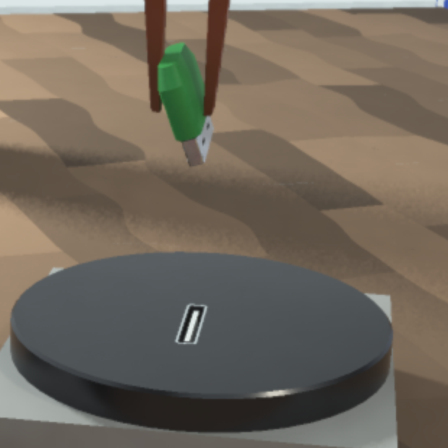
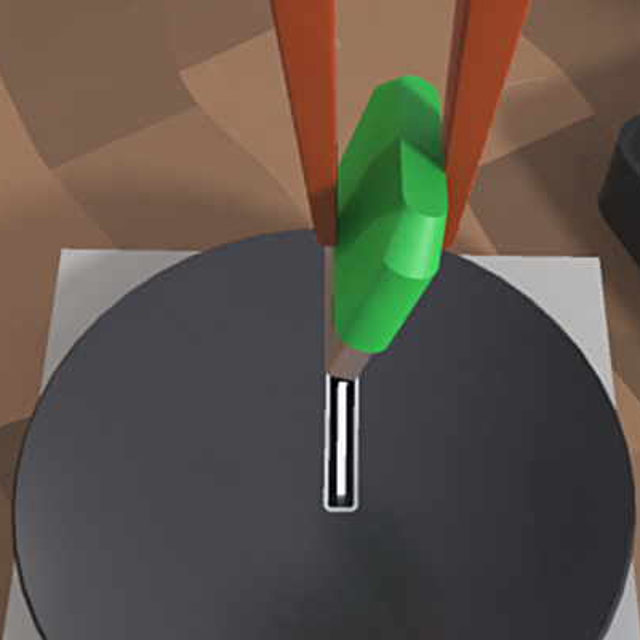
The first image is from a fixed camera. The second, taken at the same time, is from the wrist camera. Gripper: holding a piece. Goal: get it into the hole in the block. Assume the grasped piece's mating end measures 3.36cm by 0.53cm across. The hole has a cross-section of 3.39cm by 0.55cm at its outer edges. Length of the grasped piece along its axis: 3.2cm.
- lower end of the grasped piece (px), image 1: (202, 147)
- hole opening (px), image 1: (191, 323)
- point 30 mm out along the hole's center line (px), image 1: (195, 239)
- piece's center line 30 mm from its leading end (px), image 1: (173, 62)
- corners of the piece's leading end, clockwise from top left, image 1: (199, 132), (214, 128), (204, 163), (189, 167)
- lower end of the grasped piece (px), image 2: (340, 292)
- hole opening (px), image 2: (341, 435)
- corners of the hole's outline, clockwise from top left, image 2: (330, 366), (355, 367), (354, 508), (327, 508)
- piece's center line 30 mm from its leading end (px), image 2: (414, 156)
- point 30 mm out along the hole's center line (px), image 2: (341, 363)
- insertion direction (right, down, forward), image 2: [-0.03, 0.41, 0.91]
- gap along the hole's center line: 60.4 mm
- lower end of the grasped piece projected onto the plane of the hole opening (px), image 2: (341, 456)
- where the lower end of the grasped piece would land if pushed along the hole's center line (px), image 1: (193, 318)

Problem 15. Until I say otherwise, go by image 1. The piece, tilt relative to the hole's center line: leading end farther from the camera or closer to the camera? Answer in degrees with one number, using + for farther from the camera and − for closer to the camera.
4

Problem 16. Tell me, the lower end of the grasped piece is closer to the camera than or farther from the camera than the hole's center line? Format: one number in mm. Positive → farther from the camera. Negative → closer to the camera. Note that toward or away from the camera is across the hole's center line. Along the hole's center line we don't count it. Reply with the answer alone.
5.0

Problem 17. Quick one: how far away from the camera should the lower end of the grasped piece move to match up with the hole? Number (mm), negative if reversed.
-5.0

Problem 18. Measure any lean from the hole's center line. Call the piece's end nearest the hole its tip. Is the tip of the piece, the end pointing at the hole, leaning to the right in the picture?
Yes

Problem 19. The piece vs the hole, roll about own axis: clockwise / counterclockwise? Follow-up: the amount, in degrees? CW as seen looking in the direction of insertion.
0°

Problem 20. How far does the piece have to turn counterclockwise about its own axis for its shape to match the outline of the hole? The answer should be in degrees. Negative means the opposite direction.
0

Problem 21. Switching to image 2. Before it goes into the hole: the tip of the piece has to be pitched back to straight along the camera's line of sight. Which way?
Away from the lens
